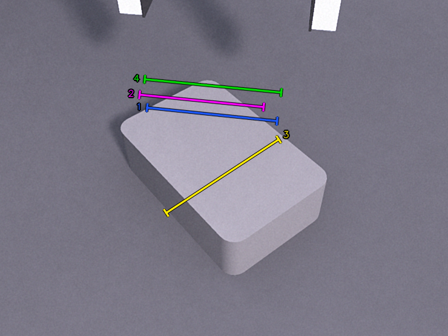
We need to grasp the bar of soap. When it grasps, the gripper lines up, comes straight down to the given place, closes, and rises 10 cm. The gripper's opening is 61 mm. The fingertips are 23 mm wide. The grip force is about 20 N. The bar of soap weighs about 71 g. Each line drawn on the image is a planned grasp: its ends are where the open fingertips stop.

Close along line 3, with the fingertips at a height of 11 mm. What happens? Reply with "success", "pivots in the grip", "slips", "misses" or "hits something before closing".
success
